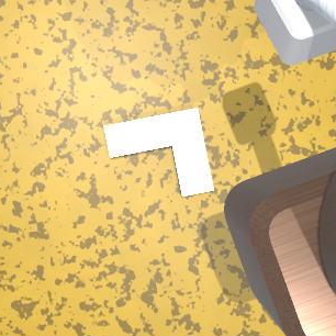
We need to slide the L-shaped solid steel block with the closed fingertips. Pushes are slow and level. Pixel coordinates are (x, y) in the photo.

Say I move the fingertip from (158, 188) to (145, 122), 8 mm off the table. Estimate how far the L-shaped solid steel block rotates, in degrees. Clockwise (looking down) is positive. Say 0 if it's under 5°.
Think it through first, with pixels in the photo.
In the photo, it goes mostly up.
The center of mass is at (167, 144).
The push's line passes left of the center of mass.
Pushing up, left of the center of mass, turns it clockwise.
Answer: 19
